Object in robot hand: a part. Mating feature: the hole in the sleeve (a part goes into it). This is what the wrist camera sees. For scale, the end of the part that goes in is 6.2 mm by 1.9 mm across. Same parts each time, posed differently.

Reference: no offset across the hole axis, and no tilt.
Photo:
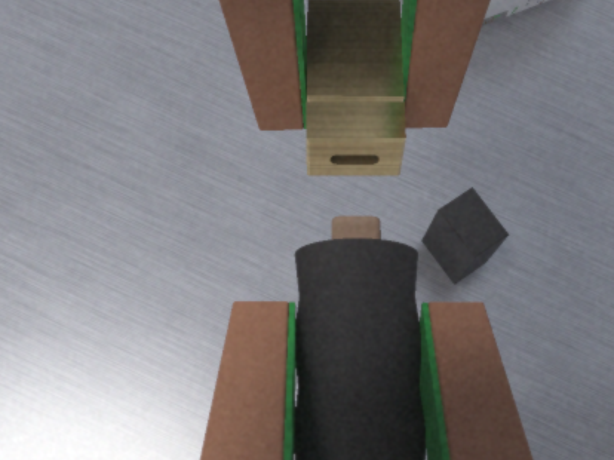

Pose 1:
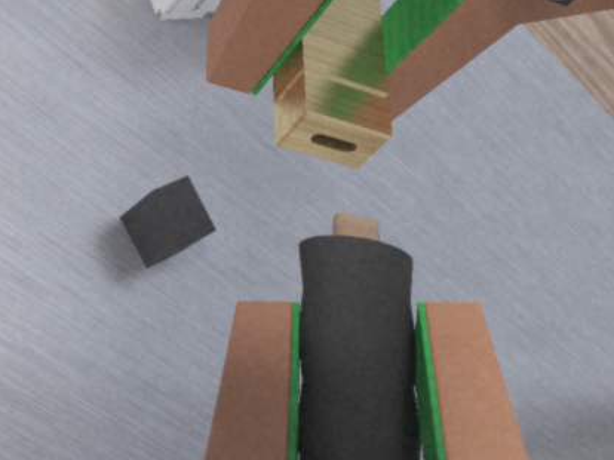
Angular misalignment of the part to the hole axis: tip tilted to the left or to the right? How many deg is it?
Right, 2.7°
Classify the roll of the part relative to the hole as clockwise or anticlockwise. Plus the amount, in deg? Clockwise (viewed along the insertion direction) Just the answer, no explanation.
Anticlockwise, 5.9°
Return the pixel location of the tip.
(356, 219)
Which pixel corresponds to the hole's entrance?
(333, 143)
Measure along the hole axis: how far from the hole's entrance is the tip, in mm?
9.7 mm

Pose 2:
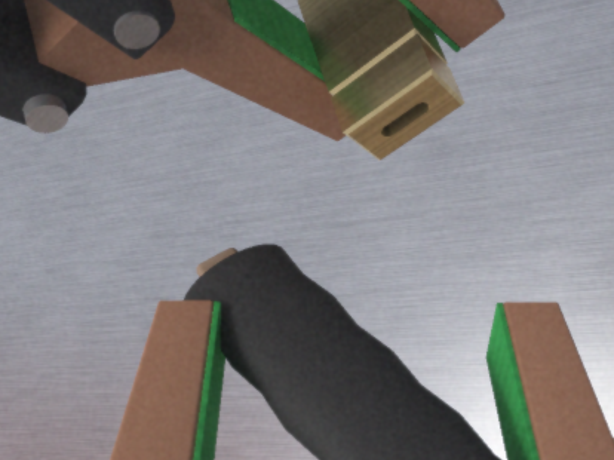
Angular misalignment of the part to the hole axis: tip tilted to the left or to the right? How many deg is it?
Left, 23.2°
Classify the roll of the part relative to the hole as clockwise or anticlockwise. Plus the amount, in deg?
Clockwise, 36.5°
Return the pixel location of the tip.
(216, 260)
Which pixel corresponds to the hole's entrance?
(404, 119)
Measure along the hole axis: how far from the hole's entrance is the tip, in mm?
3.0 mm

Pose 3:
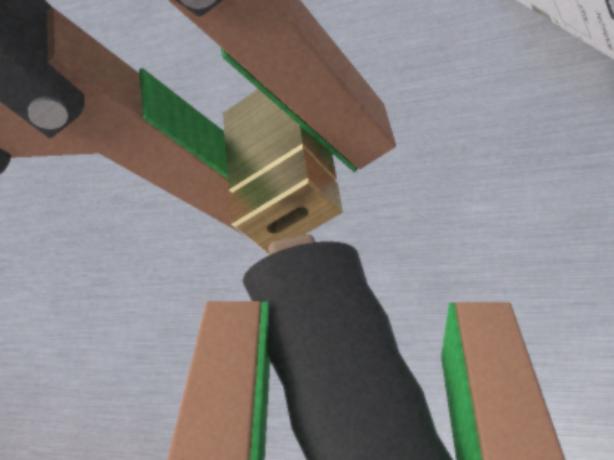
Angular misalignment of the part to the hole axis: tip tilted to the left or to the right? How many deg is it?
Left, 10.2°
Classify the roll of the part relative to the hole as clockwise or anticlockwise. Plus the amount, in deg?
Clockwise, 34.4°
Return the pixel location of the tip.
(290, 242)
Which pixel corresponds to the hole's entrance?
(287, 220)
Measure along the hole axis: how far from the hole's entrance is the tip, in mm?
3.9 mm

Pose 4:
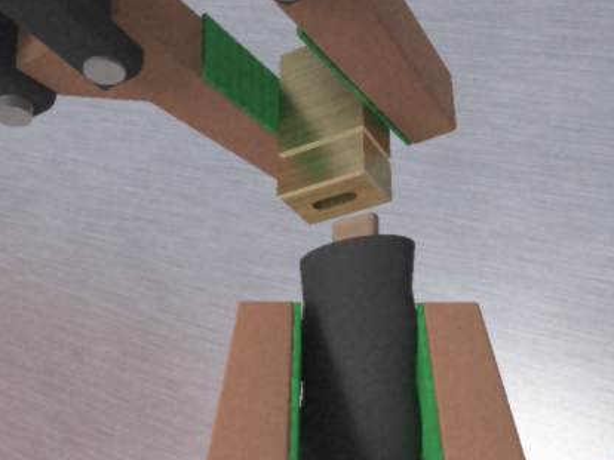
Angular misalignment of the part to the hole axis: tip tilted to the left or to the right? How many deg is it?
0.0°
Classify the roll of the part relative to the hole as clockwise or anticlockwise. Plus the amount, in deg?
Clockwise, 2.3°
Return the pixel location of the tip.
(355, 219)
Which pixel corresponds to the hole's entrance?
(334, 201)
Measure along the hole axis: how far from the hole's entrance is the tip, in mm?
3.7 mm

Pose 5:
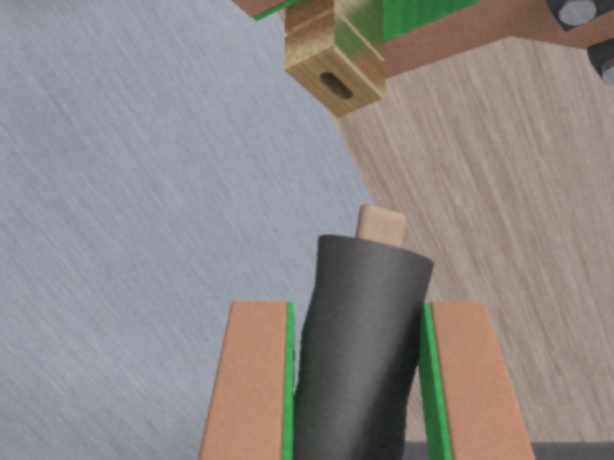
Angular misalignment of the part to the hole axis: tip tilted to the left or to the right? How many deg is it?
Right, 10.6°
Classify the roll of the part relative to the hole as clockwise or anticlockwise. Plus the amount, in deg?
Anticlockwise, 30.6°
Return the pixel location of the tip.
(383, 210)
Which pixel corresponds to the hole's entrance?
(336, 86)
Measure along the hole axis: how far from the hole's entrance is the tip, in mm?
22.4 mm

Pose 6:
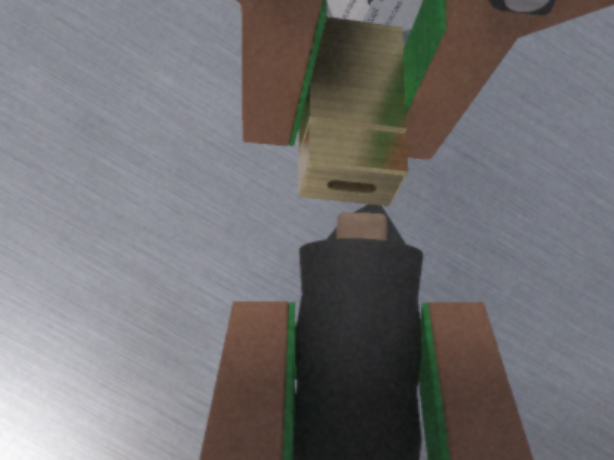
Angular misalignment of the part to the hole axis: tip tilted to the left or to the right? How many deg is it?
Right, 2.5°
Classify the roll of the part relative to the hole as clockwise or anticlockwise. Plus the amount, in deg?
Anticlockwise, 10.6°
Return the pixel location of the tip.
(362, 216)
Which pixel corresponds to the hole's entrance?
(351, 186)
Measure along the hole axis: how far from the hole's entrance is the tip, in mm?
4.8 mm

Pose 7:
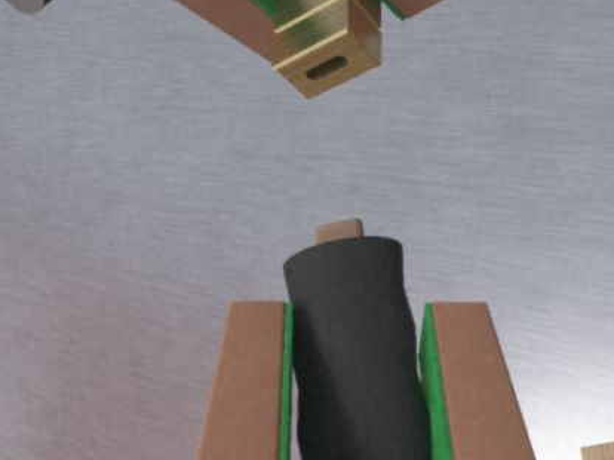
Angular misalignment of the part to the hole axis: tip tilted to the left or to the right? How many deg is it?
Left, 6.3°
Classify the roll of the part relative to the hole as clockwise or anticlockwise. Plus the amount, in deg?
Clockwise, 23.5°
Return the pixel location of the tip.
(338, 225)
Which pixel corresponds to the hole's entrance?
(326, 68)
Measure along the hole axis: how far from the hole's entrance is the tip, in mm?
23.2 mm
